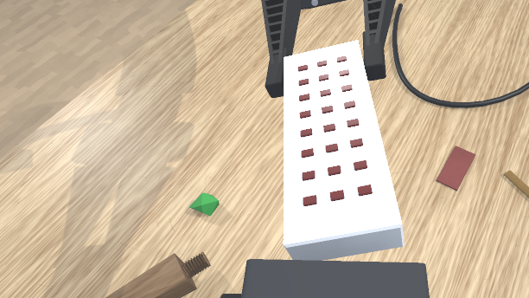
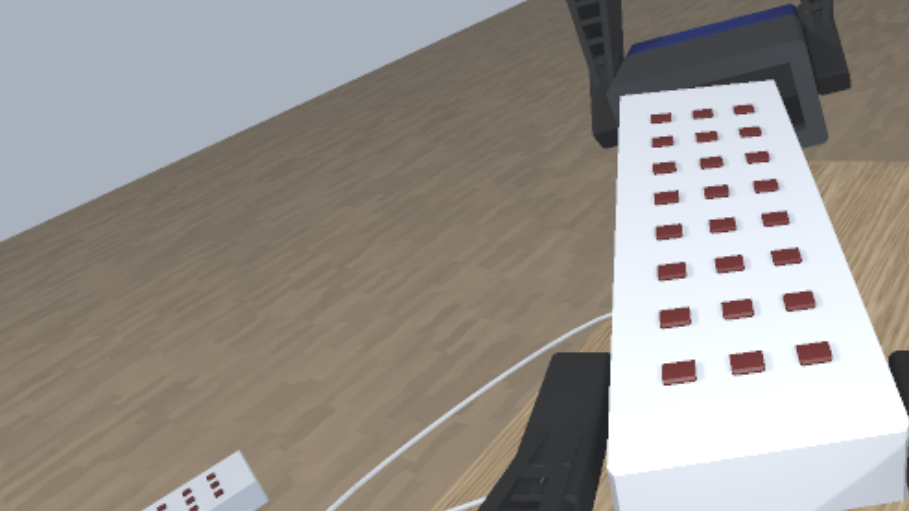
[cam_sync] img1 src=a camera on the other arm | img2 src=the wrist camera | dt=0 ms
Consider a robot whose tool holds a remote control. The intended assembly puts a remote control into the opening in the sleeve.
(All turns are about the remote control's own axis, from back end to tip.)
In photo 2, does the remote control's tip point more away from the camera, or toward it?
Away

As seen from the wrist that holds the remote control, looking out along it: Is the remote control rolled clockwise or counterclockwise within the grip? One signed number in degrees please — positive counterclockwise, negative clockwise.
3

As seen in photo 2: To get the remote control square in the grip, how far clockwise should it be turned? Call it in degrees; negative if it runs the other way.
3

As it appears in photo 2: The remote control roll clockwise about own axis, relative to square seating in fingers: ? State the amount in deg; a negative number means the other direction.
-3

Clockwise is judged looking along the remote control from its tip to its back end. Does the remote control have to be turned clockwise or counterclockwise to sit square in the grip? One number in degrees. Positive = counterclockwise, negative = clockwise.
3
